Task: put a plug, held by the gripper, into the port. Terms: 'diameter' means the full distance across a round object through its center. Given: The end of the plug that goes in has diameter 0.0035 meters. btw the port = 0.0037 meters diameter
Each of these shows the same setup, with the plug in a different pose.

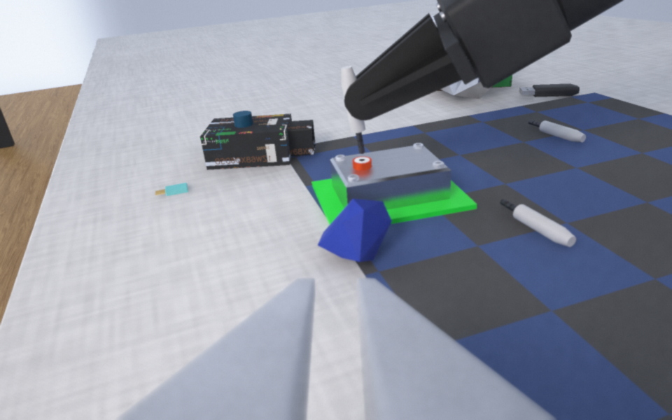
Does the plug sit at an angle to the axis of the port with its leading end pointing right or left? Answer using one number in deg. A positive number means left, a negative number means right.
-7.2
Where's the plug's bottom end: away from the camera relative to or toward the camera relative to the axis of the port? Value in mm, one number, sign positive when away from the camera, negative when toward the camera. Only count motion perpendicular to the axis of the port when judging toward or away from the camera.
-1.5
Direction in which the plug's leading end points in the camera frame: [0.19, 0.87, 0.46]

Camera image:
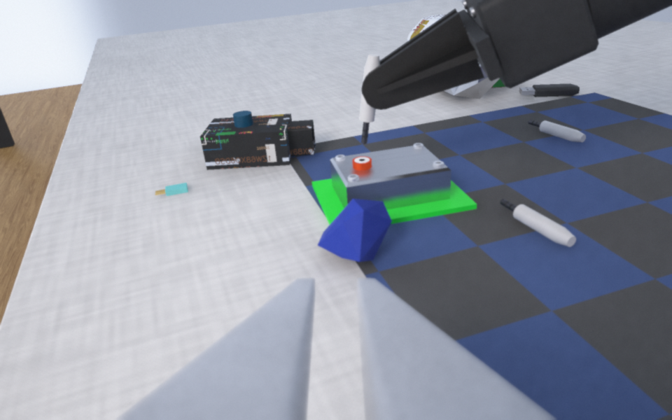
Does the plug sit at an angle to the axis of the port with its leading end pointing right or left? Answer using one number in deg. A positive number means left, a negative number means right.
+8.5
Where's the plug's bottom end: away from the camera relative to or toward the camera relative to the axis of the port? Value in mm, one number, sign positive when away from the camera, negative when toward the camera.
-0.1
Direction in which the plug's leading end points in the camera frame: [-0.08, 0.87, 0.48]

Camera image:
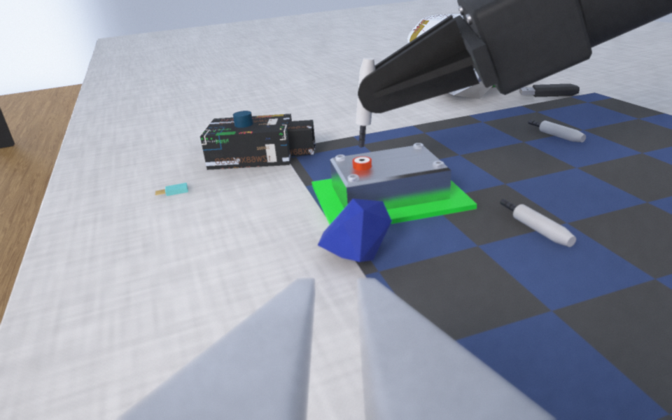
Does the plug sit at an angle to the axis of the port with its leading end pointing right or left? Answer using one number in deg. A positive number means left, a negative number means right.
+7.2
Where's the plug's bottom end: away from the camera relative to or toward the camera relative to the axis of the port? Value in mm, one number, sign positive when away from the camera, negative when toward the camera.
0.0
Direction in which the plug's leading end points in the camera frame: [-0.05, 0.88, 0.47]

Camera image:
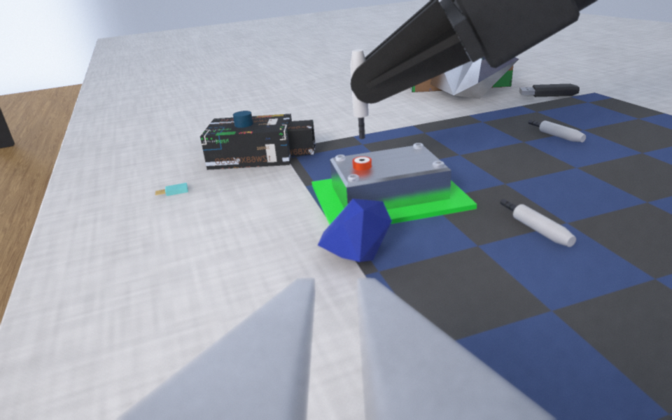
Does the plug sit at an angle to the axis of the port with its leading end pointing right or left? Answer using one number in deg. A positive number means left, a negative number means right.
-0.3
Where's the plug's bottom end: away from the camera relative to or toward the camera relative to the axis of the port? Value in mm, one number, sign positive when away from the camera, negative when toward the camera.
+3.0
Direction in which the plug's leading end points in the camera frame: [0.08, 0.87, 0.48]

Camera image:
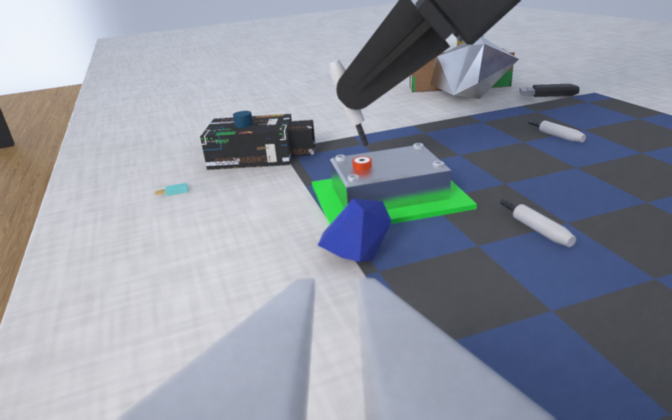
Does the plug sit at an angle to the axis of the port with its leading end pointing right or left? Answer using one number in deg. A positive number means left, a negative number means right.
-17.9
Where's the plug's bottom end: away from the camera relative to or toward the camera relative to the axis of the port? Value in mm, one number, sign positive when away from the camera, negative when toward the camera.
-2.4
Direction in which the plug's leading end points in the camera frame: [0.37, 0.87, 0.33]

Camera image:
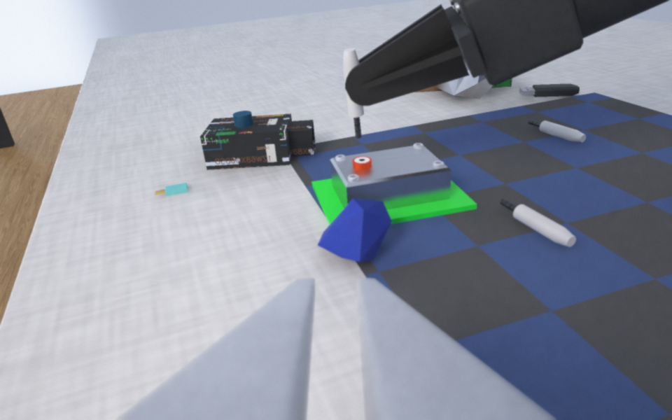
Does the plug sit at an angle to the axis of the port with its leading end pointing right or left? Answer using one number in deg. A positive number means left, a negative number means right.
-2.7
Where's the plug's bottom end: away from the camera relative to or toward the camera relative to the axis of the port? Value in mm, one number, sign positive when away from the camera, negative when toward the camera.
-1.2
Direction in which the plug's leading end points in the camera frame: [0.12, 0.83, 0.54]
